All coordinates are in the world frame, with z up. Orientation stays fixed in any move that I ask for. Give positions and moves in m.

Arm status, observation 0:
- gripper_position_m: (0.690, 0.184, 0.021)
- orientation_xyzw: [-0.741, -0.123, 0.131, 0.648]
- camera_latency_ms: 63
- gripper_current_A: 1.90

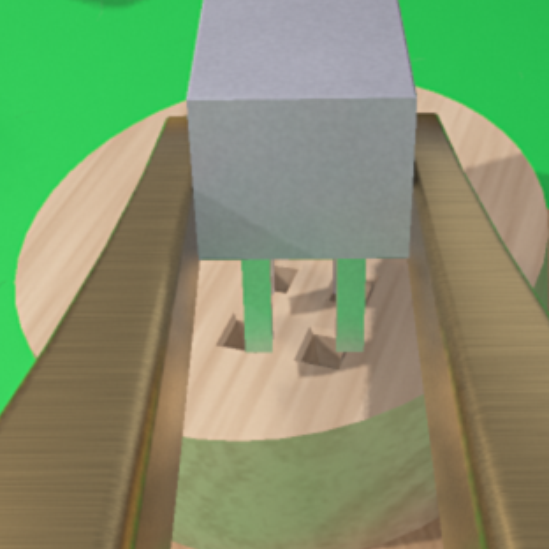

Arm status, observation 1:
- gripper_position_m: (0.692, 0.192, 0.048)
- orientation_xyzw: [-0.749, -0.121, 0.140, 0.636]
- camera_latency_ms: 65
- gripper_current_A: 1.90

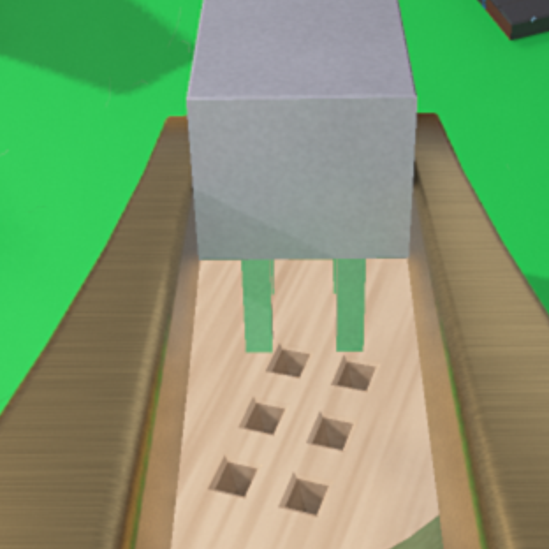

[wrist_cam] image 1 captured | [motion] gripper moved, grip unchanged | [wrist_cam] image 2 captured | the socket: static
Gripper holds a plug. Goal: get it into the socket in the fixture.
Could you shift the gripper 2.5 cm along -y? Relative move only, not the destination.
(0.000, -0.025, 0.000)

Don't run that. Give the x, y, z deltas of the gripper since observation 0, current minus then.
(0.002, 0.008, 0.027)
